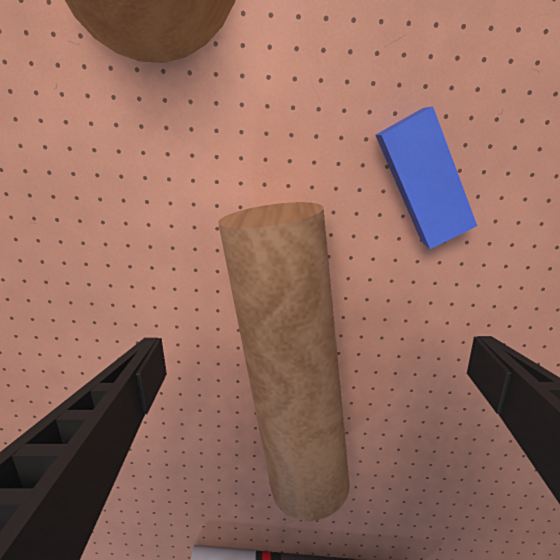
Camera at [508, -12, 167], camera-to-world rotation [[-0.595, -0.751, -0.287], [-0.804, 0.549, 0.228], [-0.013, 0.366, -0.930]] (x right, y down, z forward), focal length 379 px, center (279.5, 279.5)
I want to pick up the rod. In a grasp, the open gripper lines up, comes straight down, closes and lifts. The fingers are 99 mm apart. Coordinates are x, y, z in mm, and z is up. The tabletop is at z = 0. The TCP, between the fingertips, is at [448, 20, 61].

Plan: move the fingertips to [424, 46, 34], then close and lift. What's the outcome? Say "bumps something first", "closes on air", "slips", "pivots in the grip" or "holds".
slips

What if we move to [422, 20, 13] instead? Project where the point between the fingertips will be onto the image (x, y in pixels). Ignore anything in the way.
[339, 336]

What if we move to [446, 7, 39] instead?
[342, 306]

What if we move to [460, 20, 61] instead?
[294, 329]

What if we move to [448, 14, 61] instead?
[331, 345]

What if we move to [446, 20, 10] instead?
[309, 295]

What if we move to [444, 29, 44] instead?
[299, 349]
